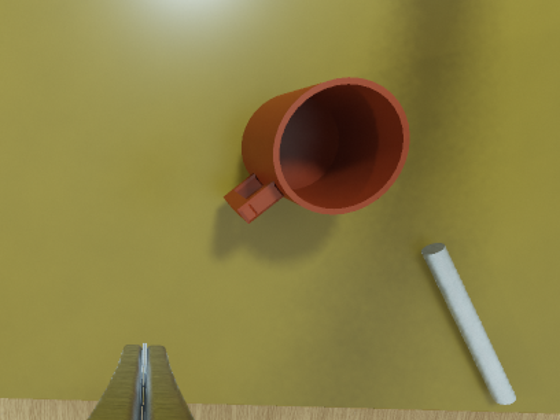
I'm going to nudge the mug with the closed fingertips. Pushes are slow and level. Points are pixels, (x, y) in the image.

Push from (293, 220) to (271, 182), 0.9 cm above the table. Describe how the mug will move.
It slides, and turns clockwise by about 20° (seen from above).
